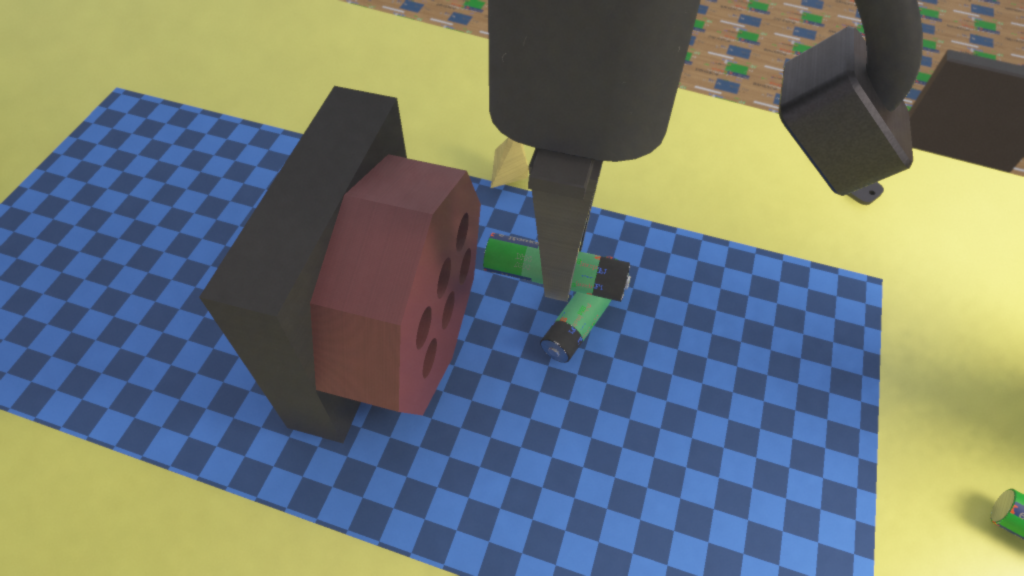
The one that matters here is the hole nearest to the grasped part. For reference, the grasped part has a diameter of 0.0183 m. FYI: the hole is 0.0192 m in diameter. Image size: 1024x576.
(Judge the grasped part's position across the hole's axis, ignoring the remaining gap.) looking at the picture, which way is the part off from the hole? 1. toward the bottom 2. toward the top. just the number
1
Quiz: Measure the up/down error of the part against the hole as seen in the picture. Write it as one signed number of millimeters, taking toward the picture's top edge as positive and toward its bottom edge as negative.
-6 mm
